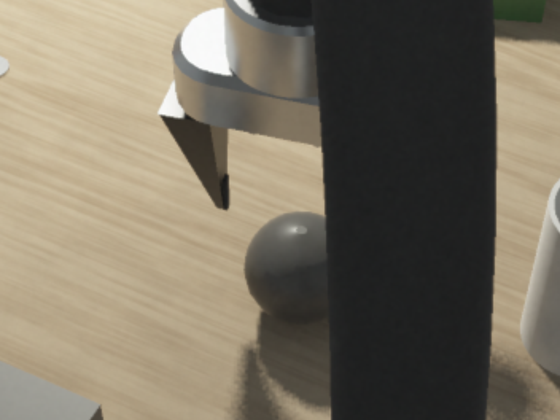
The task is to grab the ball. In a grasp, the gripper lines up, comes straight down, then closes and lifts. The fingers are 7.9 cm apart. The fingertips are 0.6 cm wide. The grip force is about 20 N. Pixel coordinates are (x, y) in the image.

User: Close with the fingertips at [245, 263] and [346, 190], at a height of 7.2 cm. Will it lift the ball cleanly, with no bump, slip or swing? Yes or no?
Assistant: No
